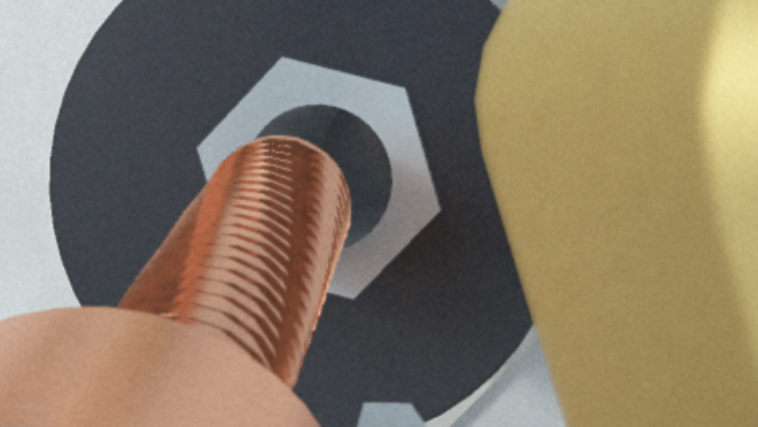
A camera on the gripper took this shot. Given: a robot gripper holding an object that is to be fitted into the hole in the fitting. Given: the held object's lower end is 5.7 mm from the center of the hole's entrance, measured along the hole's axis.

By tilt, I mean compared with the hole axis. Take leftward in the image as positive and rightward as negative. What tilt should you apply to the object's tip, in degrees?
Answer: -3°

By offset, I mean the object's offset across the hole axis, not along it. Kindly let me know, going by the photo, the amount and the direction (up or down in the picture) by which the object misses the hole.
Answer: Down, 3 mm

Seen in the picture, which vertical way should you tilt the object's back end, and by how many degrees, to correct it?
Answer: Up, 12°

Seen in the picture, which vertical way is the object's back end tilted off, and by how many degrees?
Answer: Down, 12°

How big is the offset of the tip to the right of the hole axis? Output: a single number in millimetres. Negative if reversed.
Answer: -4

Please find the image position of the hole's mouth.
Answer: (318, 179)

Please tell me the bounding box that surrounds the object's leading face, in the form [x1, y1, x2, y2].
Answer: [217, 138, 347, 260]

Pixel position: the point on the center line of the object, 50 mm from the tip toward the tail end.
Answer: (206, 349)

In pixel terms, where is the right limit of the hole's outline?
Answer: (392, 179)

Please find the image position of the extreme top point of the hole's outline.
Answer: (317, 104)

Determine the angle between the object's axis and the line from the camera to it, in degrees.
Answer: 20°

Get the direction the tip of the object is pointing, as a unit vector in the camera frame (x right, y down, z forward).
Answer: [-0.01, -0.29, 0.96]

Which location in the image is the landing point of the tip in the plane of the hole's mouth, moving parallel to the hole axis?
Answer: (291, 196)

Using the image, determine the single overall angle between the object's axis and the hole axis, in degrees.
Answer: 12°
